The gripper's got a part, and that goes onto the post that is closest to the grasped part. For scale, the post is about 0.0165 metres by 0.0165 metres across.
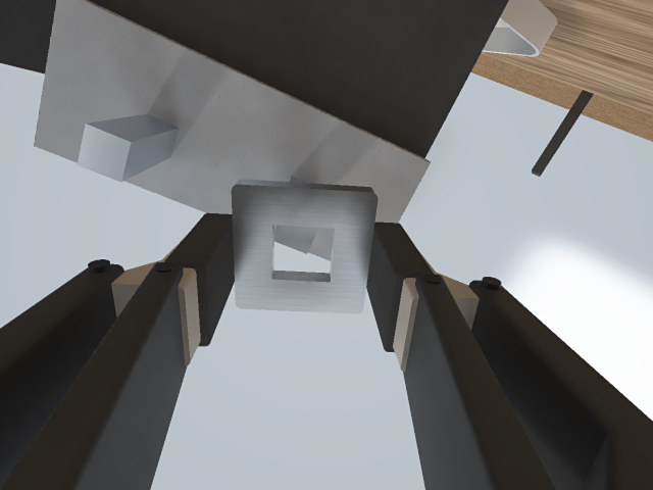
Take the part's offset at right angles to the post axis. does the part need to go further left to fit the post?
yes
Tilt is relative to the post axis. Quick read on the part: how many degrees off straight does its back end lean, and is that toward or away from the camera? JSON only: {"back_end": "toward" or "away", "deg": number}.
{"back_end": "away", "deg": 2}
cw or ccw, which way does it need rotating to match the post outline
cw
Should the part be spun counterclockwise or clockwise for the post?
Clockwise
